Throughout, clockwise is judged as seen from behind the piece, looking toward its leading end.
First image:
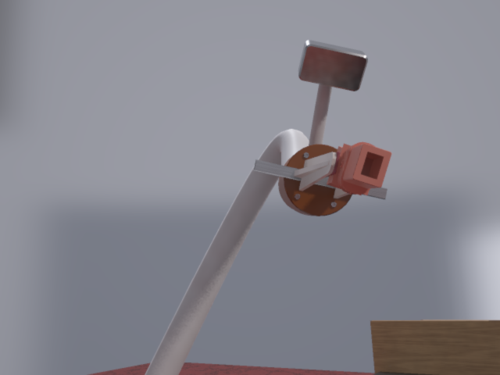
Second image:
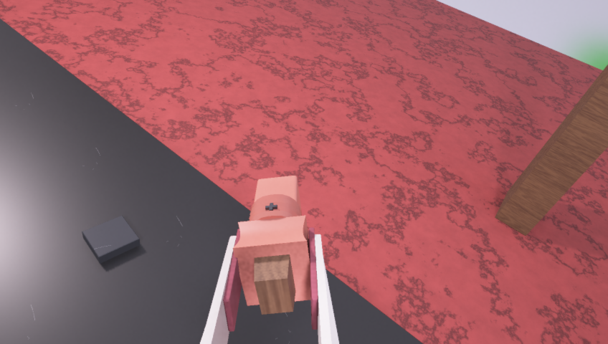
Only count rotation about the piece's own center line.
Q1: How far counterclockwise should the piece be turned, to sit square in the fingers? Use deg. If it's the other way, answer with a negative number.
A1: -5
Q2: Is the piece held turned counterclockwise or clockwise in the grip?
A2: counterclockwise
